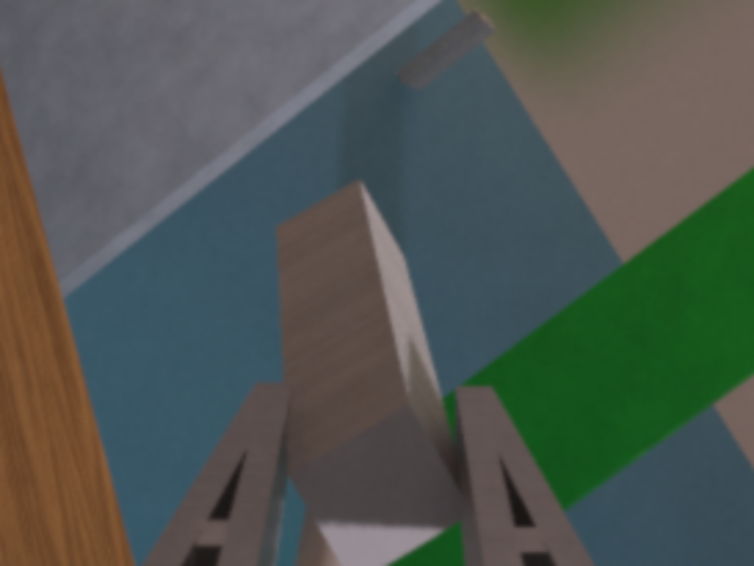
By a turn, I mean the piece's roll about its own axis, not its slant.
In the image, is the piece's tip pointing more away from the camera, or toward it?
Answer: Away

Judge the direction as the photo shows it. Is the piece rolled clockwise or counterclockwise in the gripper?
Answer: Counterclockwise
